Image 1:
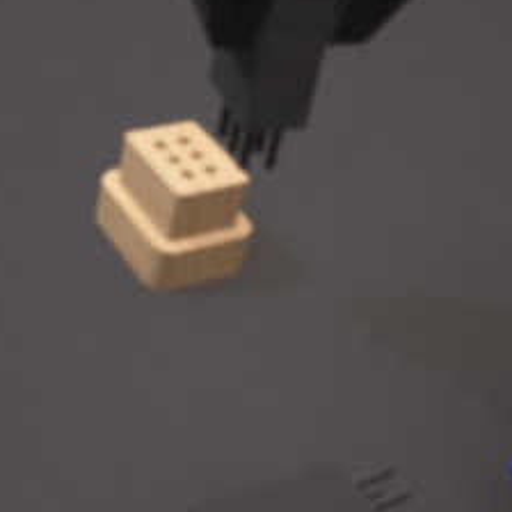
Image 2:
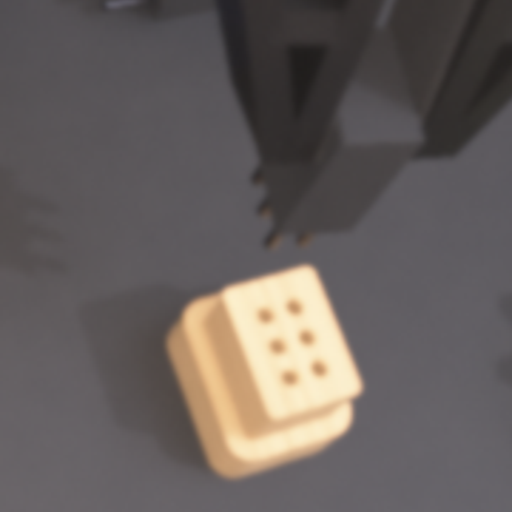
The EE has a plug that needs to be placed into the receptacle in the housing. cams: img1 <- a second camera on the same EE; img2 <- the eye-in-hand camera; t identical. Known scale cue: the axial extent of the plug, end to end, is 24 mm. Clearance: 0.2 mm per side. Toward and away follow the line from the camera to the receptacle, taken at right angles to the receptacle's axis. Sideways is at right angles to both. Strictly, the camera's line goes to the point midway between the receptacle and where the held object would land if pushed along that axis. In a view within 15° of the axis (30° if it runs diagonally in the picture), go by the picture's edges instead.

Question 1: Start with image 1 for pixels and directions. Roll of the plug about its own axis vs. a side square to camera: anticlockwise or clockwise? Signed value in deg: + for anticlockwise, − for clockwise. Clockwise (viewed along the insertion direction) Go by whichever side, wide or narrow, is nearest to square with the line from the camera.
29

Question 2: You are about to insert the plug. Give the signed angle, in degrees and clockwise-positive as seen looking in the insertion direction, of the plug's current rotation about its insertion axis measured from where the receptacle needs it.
+12°

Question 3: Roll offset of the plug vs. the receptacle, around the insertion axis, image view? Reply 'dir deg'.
cw 12

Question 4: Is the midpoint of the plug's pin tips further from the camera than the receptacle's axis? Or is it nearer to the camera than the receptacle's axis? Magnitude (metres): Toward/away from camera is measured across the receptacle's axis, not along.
Nearer, 0.0086 m

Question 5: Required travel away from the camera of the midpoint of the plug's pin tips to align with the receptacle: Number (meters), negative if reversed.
0.0086

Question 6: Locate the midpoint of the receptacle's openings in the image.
(186, 156)

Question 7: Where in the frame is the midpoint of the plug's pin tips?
(244, 151)

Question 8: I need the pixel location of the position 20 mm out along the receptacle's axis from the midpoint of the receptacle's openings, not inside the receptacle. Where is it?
(213, 17)

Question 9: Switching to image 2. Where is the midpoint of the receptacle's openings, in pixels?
(292, 341)

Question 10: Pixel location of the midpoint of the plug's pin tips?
(278, 210)

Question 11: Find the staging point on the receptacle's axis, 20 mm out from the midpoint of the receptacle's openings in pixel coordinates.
(369, 257)

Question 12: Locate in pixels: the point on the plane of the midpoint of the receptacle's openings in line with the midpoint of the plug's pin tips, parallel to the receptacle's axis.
(253, 245)

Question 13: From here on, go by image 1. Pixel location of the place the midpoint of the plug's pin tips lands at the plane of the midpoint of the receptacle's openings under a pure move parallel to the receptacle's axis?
(231, 205)
